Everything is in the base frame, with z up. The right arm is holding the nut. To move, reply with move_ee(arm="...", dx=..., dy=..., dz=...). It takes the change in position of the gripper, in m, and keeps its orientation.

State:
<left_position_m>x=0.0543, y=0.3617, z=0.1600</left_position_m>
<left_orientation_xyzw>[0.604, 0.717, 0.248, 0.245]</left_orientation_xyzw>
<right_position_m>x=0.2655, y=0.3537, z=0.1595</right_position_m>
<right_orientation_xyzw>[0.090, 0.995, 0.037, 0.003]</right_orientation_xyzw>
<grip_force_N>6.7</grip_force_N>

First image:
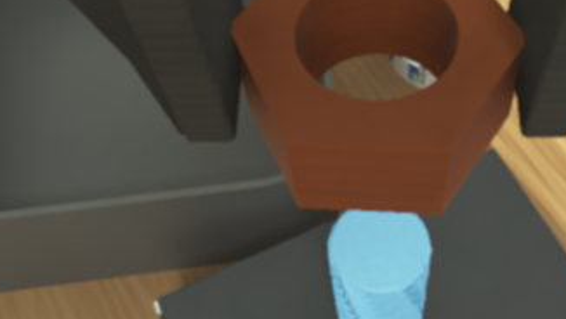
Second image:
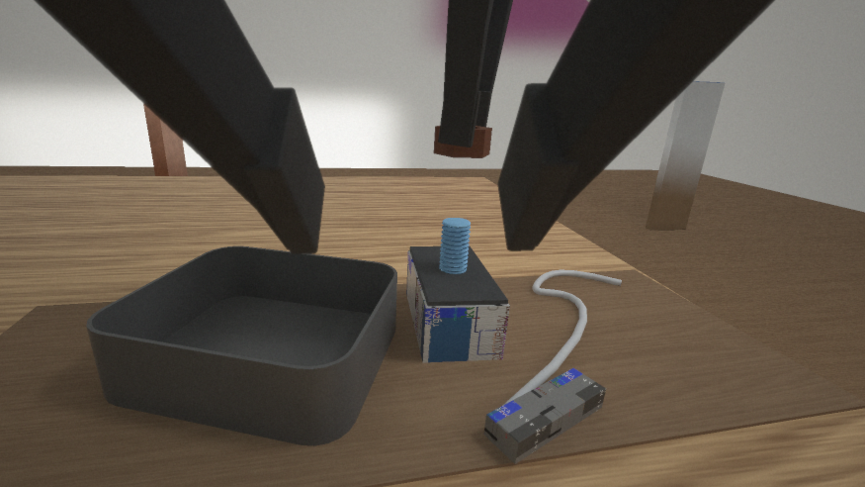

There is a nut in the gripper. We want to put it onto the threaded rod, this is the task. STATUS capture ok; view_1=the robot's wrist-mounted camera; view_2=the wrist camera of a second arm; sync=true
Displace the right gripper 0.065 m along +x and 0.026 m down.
move_ee(arm="right", dx=0.0650, dy=0.0000, dz=-0.0260)
